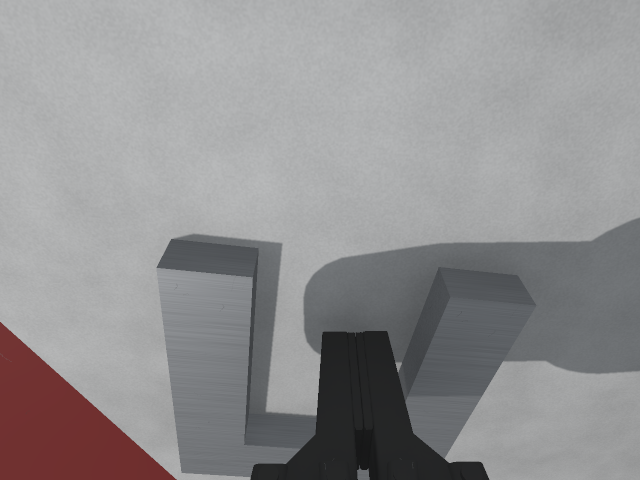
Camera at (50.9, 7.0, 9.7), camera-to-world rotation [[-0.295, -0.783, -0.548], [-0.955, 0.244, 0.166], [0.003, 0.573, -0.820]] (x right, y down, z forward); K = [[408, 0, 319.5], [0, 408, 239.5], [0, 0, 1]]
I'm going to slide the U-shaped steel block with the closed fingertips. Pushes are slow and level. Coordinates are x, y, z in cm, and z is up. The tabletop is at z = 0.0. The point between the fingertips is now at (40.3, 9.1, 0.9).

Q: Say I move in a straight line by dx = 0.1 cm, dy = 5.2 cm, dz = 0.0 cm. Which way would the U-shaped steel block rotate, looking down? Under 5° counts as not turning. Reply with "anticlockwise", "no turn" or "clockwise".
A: anticlockwise

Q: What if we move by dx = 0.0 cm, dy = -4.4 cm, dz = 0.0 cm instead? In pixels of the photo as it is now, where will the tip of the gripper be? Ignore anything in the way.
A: (490, 326)
